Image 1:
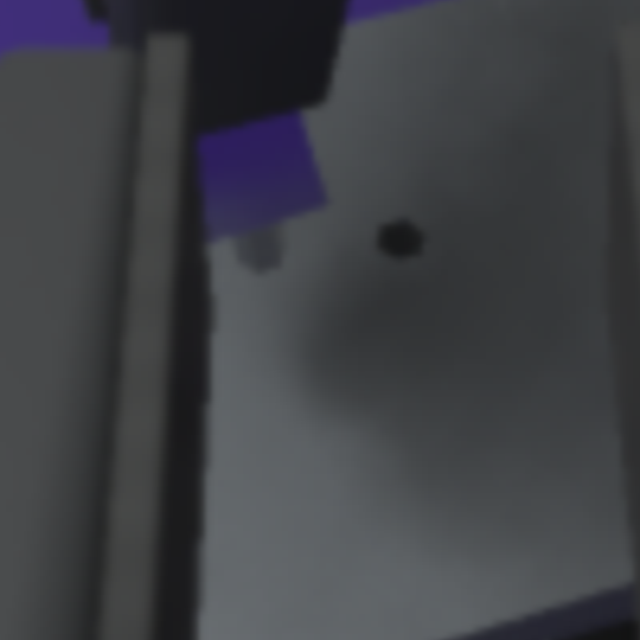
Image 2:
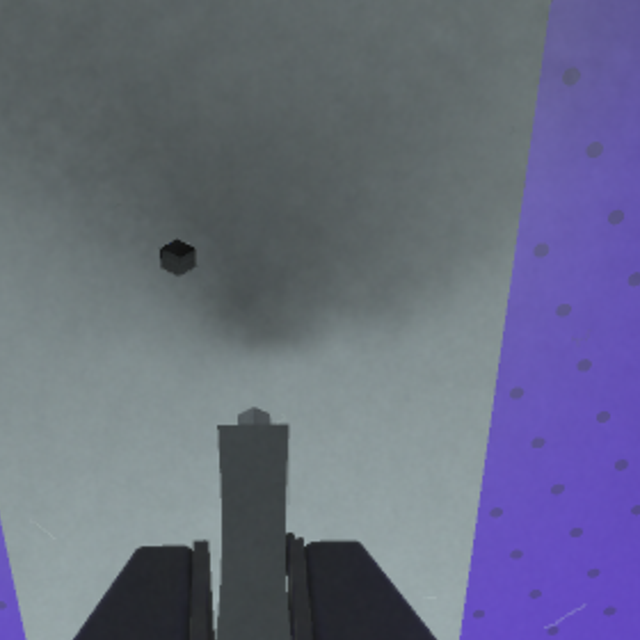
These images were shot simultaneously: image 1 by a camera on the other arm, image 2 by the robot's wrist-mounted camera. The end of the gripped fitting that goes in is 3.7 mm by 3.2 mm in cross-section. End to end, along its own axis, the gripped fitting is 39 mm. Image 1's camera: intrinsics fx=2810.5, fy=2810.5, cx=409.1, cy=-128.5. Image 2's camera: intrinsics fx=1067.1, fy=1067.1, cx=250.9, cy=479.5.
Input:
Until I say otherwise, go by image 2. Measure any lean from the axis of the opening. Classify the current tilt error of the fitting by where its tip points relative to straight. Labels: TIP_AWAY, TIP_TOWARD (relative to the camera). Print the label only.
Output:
TIP_TOWARD
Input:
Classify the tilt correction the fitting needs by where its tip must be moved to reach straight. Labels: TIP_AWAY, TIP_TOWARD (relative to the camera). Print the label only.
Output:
TIP_AWAY
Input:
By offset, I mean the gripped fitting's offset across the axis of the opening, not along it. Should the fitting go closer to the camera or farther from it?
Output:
Closer
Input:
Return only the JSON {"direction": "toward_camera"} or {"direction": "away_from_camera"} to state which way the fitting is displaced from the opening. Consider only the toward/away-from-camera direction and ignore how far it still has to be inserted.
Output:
{"direction": "away_from_camera"}
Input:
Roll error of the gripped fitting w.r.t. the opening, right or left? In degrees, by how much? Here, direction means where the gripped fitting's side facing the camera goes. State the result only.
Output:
0°
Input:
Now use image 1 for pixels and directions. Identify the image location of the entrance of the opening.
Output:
[401, 239]
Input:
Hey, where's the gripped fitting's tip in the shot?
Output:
[262, 254]
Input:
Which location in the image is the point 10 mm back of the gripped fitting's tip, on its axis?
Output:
[242, 156]
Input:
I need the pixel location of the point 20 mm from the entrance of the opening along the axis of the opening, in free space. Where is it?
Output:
[395, 49]
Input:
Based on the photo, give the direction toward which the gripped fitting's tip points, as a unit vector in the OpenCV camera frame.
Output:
[0.10, 0.75, 0.66]
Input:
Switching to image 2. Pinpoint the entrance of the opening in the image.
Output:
[178, 258]
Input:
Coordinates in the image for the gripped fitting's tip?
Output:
[254, 420]
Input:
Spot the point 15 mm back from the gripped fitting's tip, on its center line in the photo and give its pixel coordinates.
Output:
[254, 526]
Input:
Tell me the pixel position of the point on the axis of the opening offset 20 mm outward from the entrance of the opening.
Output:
[170, 363]
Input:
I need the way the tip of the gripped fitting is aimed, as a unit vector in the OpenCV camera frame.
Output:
[0.00, -0.67, 0.74]
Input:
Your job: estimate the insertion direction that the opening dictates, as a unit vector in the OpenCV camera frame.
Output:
[-0.02, -0.61, 0.79]
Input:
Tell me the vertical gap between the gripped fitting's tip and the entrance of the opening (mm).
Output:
10.9
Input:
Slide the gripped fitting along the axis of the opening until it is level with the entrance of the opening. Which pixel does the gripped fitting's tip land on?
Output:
[252, 363]
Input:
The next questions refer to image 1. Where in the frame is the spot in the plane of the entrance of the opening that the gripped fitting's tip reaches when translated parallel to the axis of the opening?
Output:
[270, 355]
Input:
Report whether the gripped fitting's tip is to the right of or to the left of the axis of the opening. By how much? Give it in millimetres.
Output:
10.1 mm left
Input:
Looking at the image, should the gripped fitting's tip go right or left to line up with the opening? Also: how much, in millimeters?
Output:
10.1 mm right
